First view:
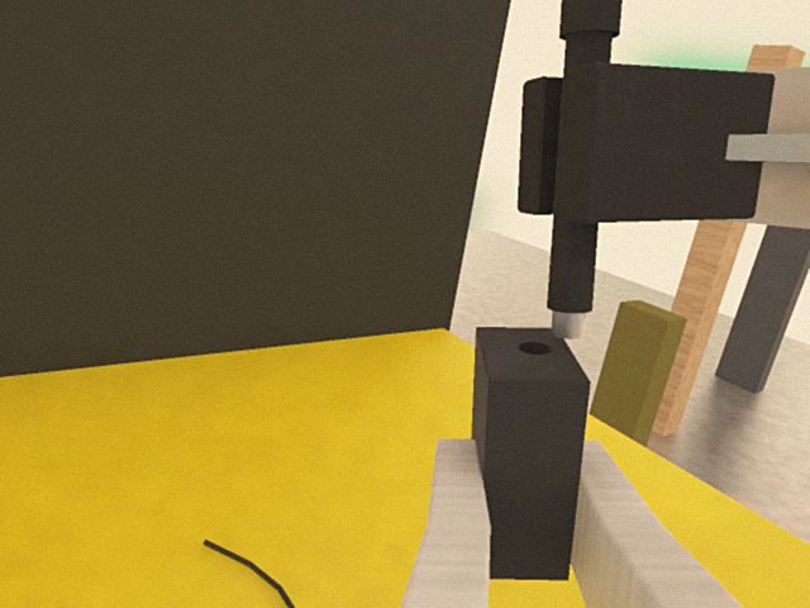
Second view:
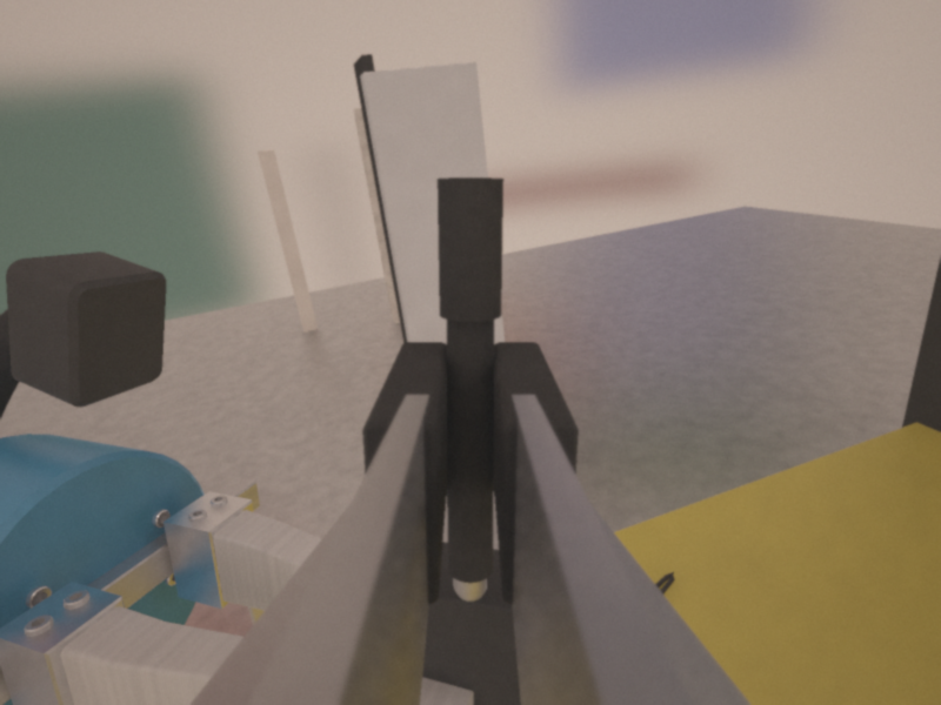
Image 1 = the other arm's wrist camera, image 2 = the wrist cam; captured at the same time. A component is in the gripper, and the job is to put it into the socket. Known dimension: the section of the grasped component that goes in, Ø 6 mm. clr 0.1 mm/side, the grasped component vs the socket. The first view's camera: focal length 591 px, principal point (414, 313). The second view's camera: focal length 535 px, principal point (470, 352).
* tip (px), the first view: (567, 335)
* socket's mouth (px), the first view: (534, 348)
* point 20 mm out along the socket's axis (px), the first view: (543, 239)
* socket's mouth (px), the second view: (473, 577)
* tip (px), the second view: (470, 591)
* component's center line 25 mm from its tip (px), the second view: (470, 466)
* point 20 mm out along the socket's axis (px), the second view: (465, 483)
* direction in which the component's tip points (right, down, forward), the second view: [0.00, 0.96, 0.28]
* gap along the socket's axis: 1.9 mm
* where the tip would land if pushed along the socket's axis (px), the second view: (471, 600)
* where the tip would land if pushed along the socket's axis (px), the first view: (566, 345)
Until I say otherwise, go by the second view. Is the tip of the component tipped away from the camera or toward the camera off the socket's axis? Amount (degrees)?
1° away
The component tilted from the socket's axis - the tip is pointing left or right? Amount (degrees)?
4° left
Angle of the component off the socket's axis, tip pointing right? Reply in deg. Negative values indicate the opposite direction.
-4
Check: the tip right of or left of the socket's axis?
left
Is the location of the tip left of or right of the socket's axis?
left
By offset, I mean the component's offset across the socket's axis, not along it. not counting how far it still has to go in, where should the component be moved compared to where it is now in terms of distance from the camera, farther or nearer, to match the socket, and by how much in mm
farther, 6.3 mm
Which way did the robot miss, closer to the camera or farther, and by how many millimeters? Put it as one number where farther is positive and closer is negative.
-6.3 mm
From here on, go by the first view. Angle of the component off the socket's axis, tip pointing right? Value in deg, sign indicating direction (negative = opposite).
1
